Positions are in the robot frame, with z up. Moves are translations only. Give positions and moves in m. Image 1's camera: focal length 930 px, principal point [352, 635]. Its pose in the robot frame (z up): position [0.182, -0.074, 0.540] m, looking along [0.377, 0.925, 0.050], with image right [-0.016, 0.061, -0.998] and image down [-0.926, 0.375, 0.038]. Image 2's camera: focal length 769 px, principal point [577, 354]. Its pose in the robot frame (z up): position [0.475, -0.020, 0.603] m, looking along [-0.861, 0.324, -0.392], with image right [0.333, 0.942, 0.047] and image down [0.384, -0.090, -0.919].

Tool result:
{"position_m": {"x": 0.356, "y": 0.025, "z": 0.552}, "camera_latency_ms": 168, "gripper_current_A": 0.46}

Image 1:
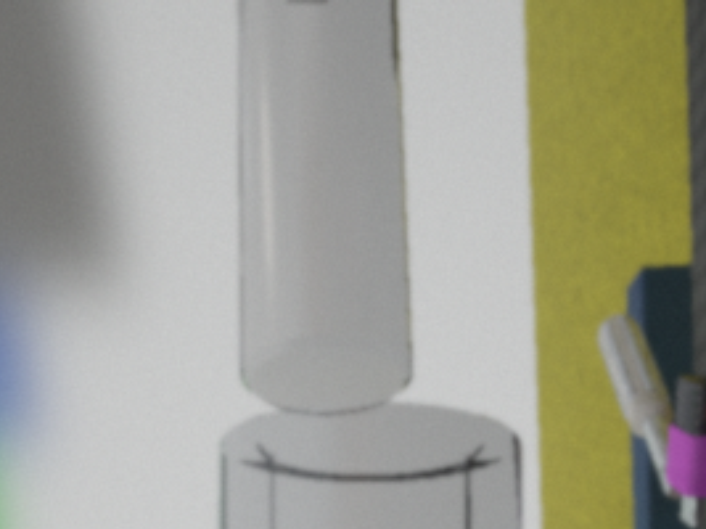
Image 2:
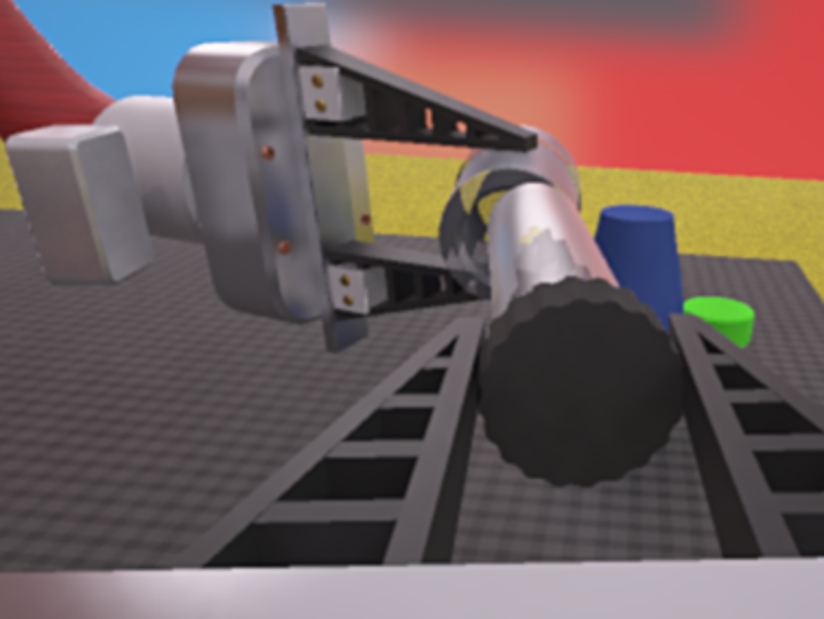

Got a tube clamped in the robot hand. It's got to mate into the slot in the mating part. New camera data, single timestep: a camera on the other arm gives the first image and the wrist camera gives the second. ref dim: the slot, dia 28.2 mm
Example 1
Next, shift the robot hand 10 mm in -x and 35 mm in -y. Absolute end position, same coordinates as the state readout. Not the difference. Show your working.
Now at {"x": 0.356, "y": 0.025, "z": 0.552}
Move by {"x": -0.010, "y": -0.035, "z": 0.000}
x: 0.356 - 0.010 = 0.346
y: 0.025 - 0.035 = -0.010
z: 0.552 + 0.000 = 0.552
So: {"x": 0.346, "y": -0.010, "z": 0.552}
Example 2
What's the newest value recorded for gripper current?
0.46 A
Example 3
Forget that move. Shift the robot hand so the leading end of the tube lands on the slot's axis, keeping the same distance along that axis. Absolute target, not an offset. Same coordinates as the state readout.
{"x": 0.353, "y": 0.018, "z": 0.545}
